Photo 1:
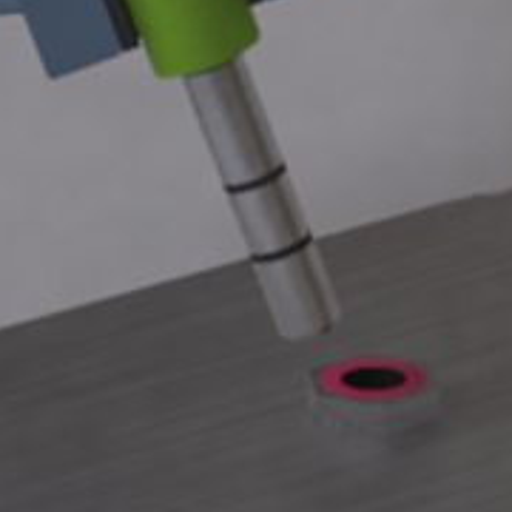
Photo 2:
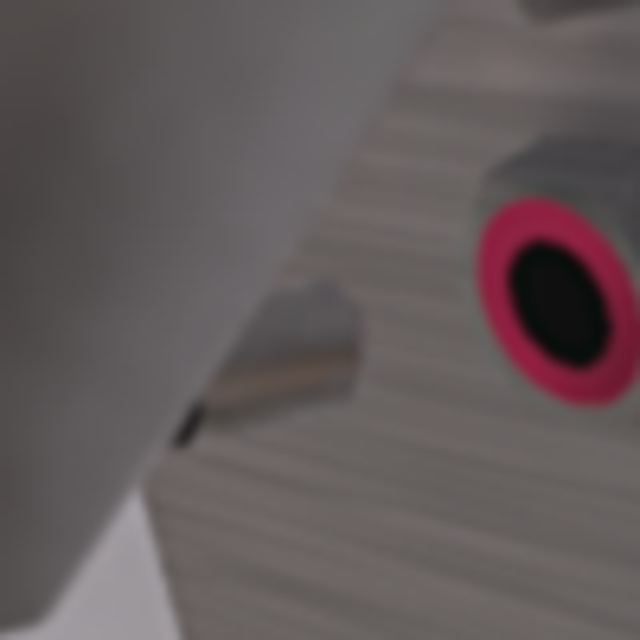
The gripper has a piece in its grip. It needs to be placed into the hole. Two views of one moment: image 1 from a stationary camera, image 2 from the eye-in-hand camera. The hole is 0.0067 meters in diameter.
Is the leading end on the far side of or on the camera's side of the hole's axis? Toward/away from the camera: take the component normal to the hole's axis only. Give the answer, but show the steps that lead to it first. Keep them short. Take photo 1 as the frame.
Photo 1: leading end at (313, 331), hole at (373, 379)
Photo 2: leading end at (347, 341), hole at (559, 304)
Let g be the gap along the axis, d the offset away from photo 1's camera, and s the offset to the right in photo 1
s ≈ -5.8 mm
In photo 1 it looks 4.7 mm out along the axis: 0.93 g + 0.37 d = 4.7
In photo 2 it looks 8.8 mm out along the axis: 0.81 g - 0.55 d - 0.21 s = 8.8
Solving: g = 6.6 mm, d = -4.0 mm
Answer: camera's side
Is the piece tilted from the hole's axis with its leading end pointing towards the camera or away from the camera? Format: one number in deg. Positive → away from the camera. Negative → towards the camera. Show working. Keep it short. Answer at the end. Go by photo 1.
If it were straight, the piece would be seen about 69° from end-on
It's seen about 72° from end-on
Its tail end leans 72 - 69 = 3° away from the camera, so its leading end points towards the camera
Answer: -3
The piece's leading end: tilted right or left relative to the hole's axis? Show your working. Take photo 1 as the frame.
Leading end at (313, 331)
30 mm back along its center line: (207, 53)
If it were straight, that would be at (311, 39)
The difference has a component of 103.8 px left
At about 10.4 px/mm, that's 103.8 / 10.4 = 10.0 mm
Its tail end leans asin(10.0 / 30) = 19° that way, so its leading end points right
Answer: right
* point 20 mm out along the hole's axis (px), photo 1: (372, 188)
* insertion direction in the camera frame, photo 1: [0.01, 0.90, 0.43]
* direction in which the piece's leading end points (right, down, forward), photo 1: [0.34, 0.87, 0.36]
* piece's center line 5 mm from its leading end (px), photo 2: (251, 363)
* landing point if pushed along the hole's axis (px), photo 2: (451, 275)
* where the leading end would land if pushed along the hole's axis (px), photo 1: (314, 394)
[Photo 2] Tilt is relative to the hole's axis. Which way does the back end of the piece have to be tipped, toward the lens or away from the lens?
Toward the lens
